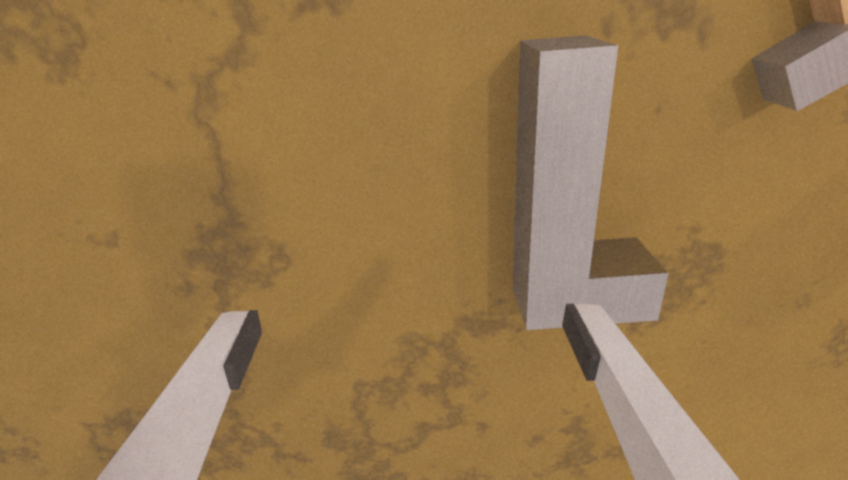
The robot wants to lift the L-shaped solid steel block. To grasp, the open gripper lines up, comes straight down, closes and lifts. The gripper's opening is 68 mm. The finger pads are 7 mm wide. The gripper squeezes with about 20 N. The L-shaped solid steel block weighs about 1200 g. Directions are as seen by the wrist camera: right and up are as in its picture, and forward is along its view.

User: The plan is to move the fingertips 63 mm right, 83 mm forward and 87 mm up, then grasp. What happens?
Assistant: It swings in the fingers, since they grip too far from its center of mass.
